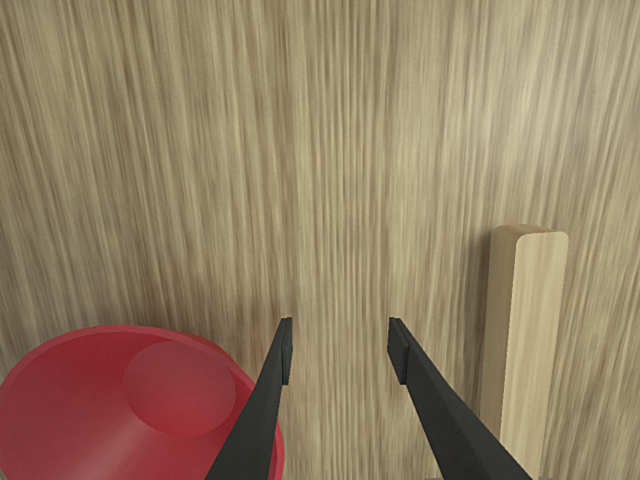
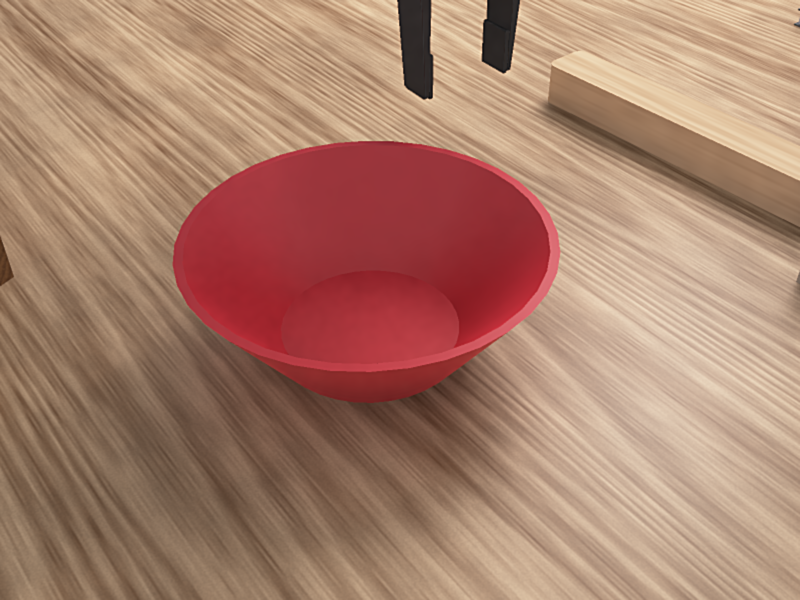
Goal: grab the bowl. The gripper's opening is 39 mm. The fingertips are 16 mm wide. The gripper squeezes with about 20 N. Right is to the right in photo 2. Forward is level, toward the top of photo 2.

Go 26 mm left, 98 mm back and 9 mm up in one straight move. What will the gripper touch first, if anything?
Nothing
